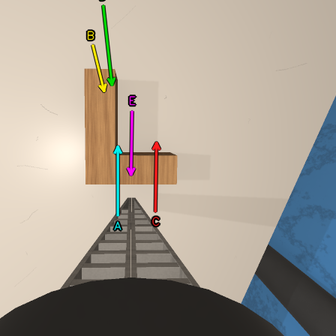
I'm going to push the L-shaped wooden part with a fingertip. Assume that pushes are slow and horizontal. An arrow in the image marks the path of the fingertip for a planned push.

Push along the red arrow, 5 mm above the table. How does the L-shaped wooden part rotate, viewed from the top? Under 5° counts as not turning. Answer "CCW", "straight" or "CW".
CCW
